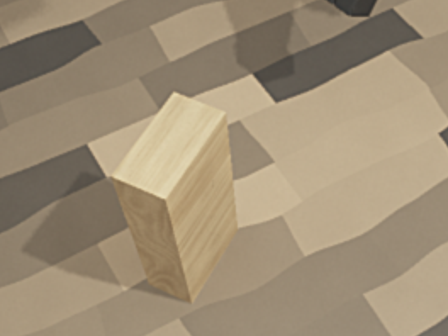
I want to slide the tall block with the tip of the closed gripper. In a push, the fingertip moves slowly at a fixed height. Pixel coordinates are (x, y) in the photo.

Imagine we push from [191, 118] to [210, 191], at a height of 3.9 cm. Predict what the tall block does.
It slides, and turns clockwise by about 25° (seen from above).
